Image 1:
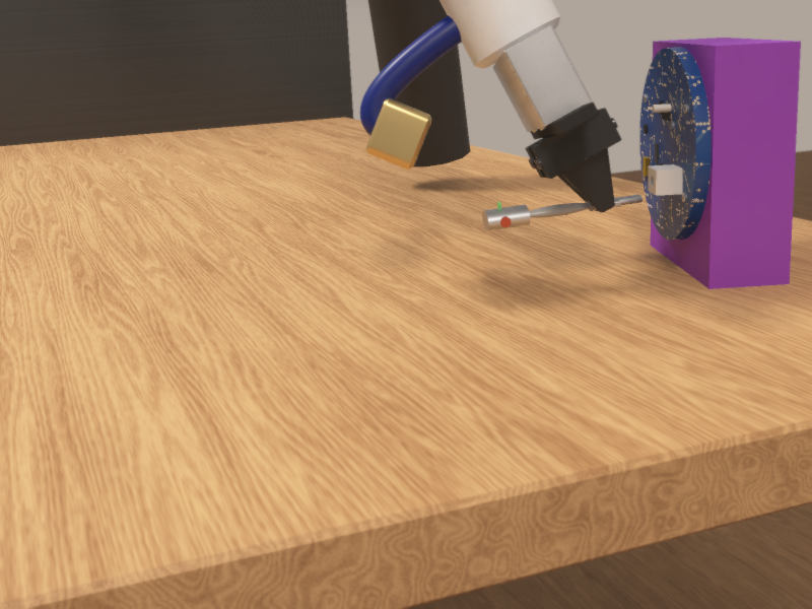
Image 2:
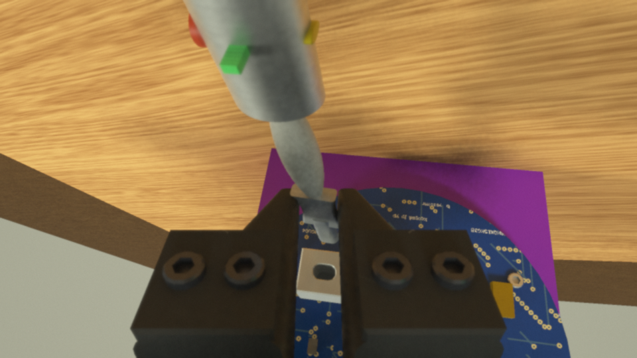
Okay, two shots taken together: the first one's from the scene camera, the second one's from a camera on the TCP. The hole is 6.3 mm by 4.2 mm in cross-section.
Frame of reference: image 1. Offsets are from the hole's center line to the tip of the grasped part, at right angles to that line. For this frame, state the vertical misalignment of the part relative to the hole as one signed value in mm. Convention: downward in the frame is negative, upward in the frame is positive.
-8 mm
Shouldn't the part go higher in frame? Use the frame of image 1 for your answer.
Yes
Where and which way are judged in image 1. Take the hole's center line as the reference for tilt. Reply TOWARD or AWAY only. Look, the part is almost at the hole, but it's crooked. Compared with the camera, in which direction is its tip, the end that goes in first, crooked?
AWAY
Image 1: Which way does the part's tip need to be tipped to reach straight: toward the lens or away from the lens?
Toward the lens, by 5°.
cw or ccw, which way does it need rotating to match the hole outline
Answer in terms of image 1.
ccw
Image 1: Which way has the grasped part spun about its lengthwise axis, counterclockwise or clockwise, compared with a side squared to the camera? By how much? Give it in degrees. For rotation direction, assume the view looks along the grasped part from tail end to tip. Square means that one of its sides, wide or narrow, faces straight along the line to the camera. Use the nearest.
Hard to tell from this view: somewhere between 39 deg clockwise and 3 deg counterclockwise. A closer look or another angle would help.
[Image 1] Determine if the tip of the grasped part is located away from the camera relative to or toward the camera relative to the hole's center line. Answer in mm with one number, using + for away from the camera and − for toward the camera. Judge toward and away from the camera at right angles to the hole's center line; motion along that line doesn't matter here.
2
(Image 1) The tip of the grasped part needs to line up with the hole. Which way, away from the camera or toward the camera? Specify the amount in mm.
toward, 2 mm
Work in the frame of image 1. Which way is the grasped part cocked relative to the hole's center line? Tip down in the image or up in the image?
up
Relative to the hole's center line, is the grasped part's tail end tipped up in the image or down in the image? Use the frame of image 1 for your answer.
down
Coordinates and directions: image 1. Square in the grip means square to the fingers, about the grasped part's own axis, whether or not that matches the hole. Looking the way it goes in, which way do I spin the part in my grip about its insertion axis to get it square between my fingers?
Counterclockwise
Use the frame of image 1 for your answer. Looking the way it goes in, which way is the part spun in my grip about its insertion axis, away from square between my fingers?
Clockwise
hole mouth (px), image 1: [651, 180]
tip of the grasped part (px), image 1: [640, 198]
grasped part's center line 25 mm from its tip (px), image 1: [590, 205]
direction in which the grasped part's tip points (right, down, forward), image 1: [0.98, -0.15, 0.12]
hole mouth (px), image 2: [324, 271]
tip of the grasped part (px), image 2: [329, 237]
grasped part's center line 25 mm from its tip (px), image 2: [314, 195]
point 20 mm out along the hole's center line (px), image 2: [319, 253]
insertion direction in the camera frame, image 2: [0.07, 0.43, 0.90]
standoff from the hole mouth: 5 mm
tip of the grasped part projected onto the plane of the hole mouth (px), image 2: [329, 242]
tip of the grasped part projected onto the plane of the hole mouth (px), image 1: [651, 197]
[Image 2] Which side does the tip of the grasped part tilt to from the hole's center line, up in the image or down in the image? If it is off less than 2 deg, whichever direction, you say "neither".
down
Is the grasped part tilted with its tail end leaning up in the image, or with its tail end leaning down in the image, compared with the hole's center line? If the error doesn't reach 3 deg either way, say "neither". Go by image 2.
up
